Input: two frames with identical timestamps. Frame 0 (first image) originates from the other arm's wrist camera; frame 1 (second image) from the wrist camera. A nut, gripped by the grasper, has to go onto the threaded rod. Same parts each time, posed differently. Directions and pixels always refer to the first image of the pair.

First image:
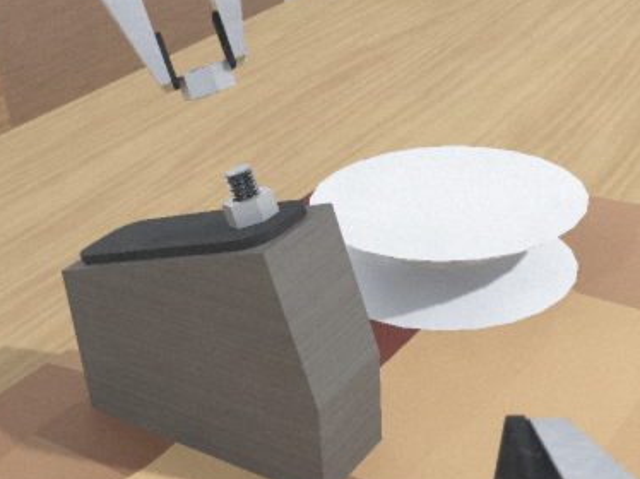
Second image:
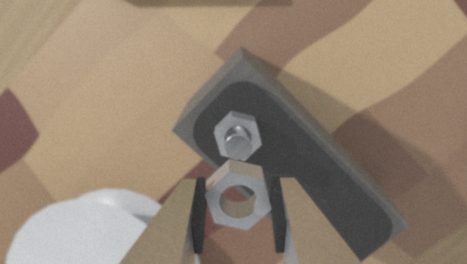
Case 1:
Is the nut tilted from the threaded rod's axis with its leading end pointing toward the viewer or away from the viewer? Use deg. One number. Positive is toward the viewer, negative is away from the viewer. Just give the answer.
3

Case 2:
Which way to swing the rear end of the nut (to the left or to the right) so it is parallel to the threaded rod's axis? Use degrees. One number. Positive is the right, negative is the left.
0

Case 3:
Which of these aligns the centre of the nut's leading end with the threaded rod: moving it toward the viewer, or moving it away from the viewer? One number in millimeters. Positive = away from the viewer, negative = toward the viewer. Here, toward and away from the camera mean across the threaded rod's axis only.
-2

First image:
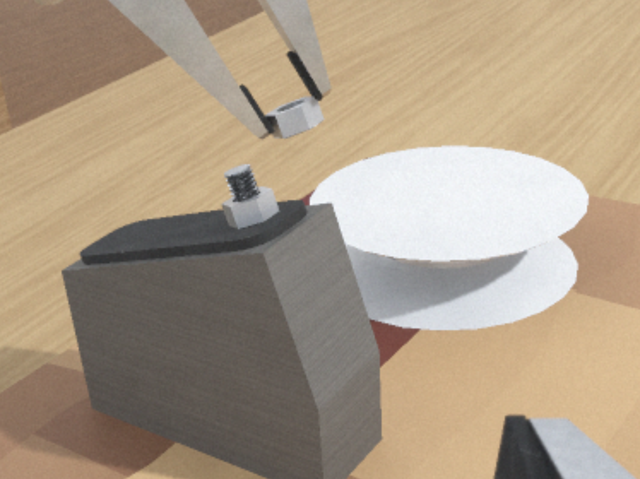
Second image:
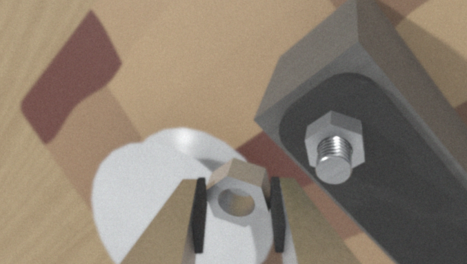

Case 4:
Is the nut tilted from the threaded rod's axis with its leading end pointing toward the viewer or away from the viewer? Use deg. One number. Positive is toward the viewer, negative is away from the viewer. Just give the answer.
0

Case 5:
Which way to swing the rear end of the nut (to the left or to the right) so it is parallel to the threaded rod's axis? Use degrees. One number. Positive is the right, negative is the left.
2

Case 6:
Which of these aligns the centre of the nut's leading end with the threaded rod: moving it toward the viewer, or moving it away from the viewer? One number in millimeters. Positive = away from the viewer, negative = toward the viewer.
-6

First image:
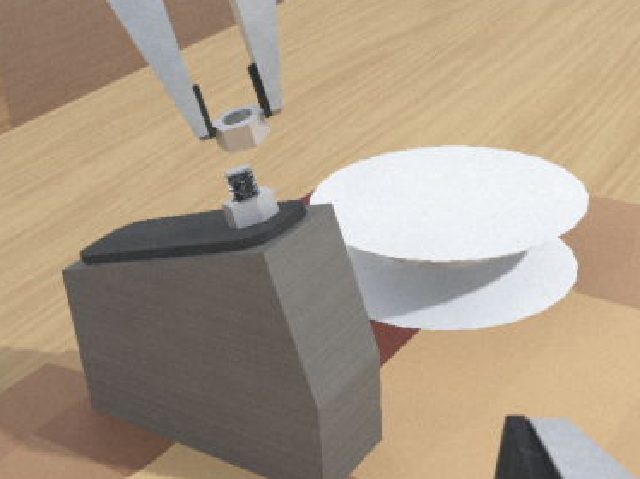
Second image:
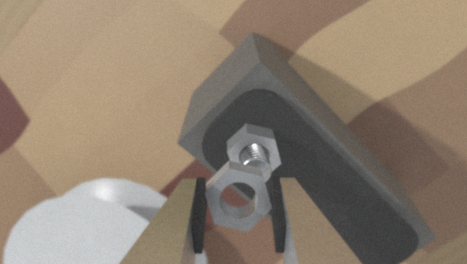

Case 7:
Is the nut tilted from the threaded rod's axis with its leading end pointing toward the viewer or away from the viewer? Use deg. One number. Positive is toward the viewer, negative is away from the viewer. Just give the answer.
-14

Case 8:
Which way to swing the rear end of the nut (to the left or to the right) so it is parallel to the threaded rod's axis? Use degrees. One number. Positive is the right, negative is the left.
0

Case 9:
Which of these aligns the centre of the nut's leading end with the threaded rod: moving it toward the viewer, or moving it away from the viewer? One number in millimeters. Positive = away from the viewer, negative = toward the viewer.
-1
